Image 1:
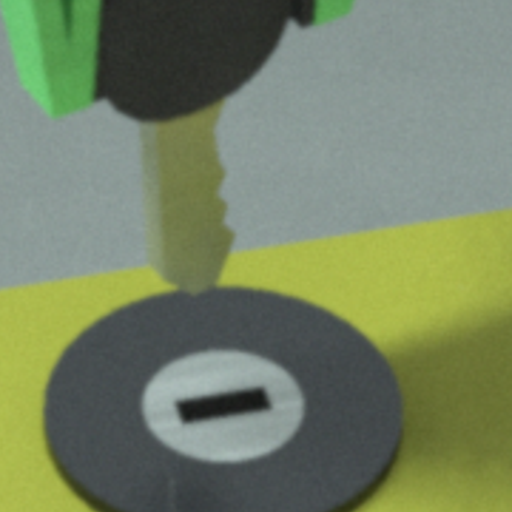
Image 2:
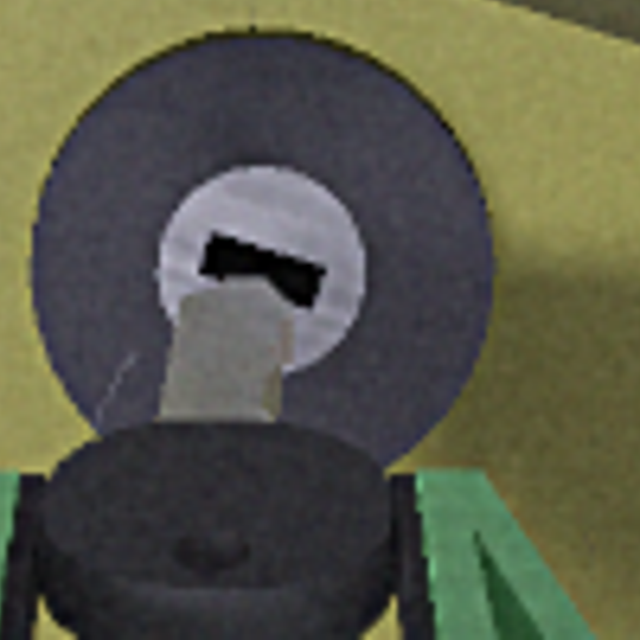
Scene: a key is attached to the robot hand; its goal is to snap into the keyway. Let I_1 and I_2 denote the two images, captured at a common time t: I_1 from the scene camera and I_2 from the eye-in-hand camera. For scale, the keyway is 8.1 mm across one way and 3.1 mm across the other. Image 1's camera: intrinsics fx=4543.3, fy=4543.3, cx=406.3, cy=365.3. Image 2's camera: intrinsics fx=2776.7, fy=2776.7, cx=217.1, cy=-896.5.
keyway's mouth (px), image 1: [223, 405]
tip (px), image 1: [196, 280]
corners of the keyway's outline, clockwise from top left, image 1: [173, 401], [264, 386], [273, 410], [182, 425]
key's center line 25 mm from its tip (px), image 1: [185, 51]
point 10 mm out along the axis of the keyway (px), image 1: [225, 319]
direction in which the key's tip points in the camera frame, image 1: [0.00, 0.72, 0.69]
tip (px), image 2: [246, 302]
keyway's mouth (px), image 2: [261, 270]
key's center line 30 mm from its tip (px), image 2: [216, 543]
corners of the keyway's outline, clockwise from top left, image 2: [210, 230], [326, 266], [313, 311], [196, 274]
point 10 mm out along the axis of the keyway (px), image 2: [261, 336]
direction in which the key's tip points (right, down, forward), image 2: [0.06, 0.02, 1.00]
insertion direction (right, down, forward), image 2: [0.02, 0.01, 1.00]
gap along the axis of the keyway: 12.4 mm
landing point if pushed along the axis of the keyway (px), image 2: [248, 222]
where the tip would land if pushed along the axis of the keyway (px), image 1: [195, 387]

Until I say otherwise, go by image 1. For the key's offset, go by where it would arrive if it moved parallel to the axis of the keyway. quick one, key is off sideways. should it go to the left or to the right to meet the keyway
to the right

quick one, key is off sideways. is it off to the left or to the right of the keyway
to the left

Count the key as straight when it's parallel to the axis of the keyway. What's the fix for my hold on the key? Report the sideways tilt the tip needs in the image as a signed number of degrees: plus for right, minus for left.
-3°

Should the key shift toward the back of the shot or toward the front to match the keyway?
Toward the front

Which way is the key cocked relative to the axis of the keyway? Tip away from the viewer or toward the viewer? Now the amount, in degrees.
away, 1 degree

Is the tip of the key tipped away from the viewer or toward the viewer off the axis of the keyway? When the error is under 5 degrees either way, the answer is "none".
none

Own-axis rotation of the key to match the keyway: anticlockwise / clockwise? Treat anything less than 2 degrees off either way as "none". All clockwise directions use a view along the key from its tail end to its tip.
clockwise

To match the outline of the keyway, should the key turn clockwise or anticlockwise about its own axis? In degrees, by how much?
clockwise, 17 degrees
